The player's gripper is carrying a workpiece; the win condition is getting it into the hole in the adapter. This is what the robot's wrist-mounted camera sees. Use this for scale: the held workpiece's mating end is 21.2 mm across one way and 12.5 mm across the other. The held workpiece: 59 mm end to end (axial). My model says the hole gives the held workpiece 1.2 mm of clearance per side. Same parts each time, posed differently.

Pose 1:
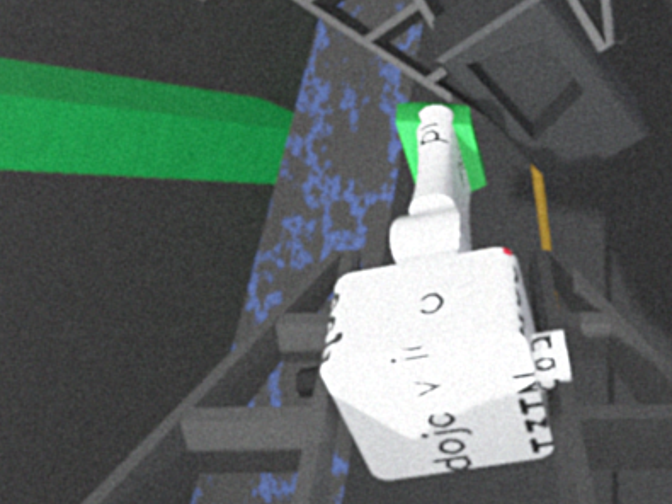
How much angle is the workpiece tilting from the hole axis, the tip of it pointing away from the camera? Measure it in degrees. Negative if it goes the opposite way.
4
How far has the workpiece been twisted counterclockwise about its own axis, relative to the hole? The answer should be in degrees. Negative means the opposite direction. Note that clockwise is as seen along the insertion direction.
-24
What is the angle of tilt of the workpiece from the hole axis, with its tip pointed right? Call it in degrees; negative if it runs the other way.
2
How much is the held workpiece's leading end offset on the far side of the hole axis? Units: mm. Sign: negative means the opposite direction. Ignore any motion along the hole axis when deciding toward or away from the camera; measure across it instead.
2
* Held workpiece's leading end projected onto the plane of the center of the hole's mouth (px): [443, 110]

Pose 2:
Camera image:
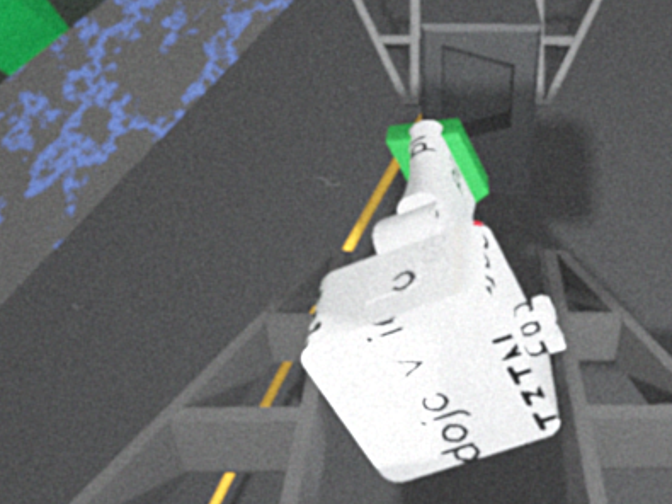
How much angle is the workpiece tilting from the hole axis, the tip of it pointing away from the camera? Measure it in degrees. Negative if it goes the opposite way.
7
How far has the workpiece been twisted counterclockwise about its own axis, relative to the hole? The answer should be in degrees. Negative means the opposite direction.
25
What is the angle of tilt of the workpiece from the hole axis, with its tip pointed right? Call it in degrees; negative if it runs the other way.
0
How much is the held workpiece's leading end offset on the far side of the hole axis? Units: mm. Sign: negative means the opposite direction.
3
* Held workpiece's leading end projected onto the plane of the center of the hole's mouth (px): [443, 110]

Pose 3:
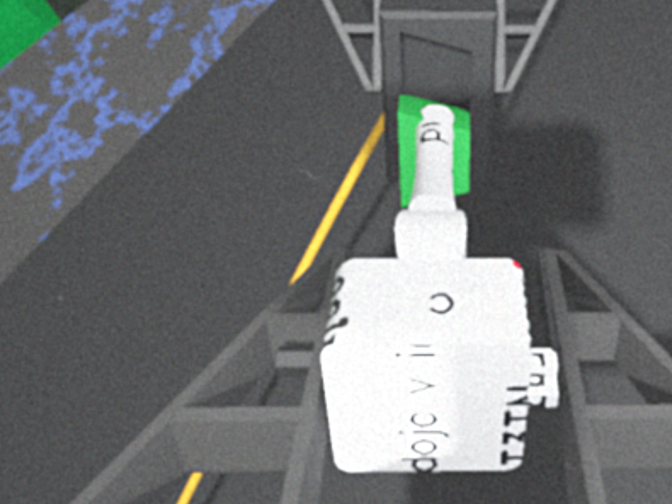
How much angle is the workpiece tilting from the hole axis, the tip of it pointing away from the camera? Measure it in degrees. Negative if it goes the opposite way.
0
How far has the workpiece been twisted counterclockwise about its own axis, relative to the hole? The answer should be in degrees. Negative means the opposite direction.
0
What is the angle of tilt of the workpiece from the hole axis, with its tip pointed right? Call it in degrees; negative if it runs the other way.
0
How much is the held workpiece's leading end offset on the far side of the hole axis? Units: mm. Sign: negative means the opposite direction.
0
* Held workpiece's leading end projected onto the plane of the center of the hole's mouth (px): [436, 83]

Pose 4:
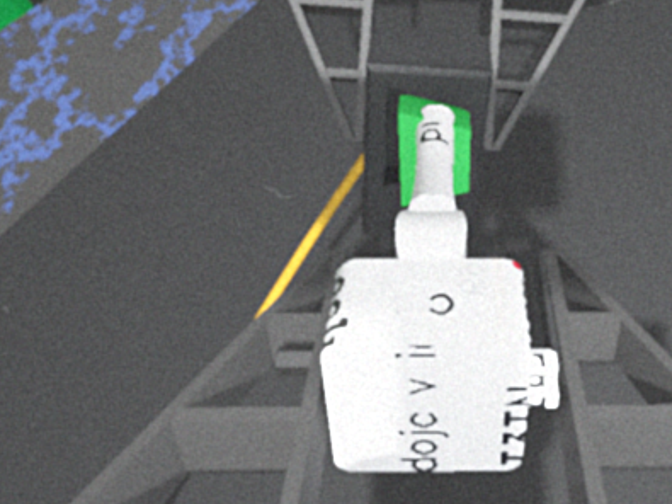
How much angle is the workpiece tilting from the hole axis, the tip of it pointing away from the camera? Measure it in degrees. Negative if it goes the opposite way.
0
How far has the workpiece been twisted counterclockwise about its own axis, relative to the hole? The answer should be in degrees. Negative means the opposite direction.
4
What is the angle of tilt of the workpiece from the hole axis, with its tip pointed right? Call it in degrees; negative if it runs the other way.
0
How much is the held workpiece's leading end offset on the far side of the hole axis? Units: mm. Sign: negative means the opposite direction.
-5
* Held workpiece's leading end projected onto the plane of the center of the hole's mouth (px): [436, 118]

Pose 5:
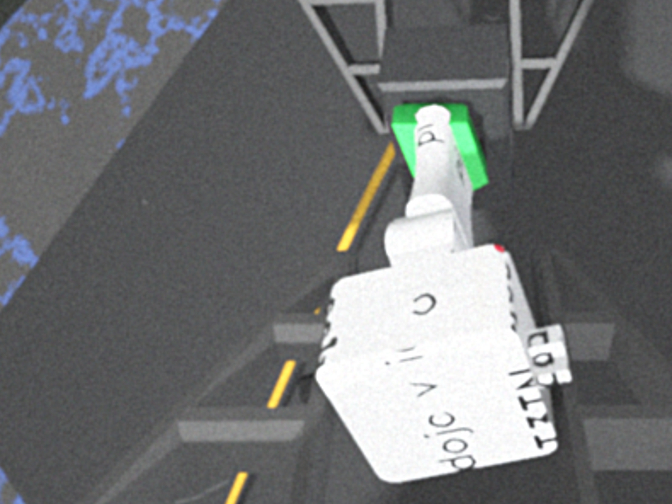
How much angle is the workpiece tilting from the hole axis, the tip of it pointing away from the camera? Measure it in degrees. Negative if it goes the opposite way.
17
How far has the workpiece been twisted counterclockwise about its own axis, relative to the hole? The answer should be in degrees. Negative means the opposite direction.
12
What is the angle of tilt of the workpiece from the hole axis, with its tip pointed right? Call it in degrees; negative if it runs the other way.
-2
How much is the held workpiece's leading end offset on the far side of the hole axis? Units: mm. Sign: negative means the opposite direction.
-6
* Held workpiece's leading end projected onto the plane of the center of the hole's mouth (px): [445, 119]

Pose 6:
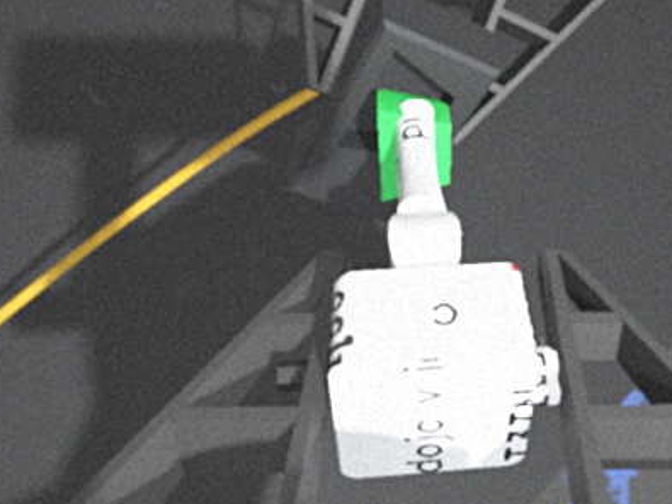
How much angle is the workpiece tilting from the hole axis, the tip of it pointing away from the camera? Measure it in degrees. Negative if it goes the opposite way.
0
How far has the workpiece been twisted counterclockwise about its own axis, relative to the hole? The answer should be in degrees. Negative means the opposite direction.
29
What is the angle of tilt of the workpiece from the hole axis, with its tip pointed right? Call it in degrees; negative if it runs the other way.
0
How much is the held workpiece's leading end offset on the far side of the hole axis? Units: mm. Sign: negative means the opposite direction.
2
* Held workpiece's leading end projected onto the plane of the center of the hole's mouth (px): [412, 124]

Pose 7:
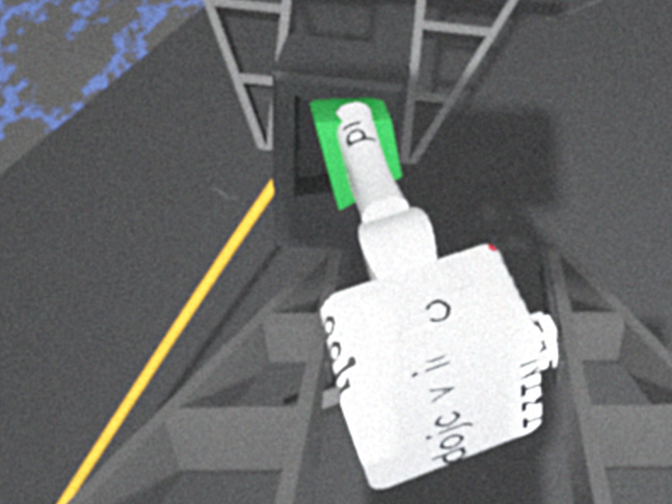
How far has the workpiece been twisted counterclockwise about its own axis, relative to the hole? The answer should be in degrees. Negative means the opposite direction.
13
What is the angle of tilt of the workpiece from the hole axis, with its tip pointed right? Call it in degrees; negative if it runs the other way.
-19
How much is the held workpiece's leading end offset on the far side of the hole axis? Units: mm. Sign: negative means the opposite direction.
-8
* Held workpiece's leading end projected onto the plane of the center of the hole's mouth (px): [352, 121]

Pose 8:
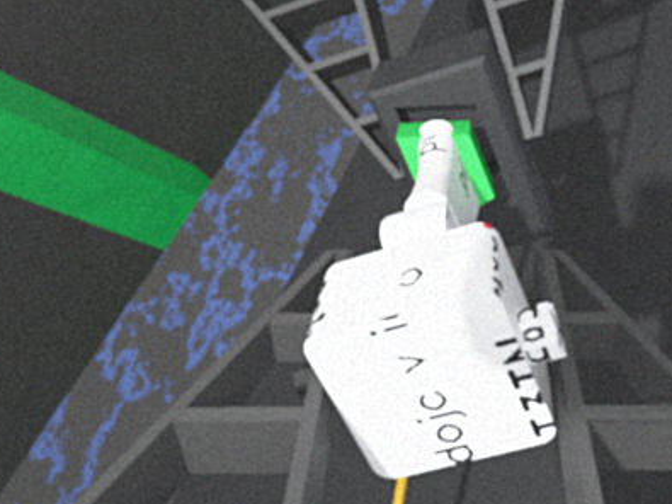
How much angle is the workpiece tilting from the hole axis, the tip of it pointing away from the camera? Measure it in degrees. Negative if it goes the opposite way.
1
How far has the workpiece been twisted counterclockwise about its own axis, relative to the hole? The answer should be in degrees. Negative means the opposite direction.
0
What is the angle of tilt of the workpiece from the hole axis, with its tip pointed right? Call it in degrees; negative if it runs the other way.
0
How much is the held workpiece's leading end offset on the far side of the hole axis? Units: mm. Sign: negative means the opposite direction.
0
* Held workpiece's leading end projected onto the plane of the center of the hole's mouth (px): [451, 147]
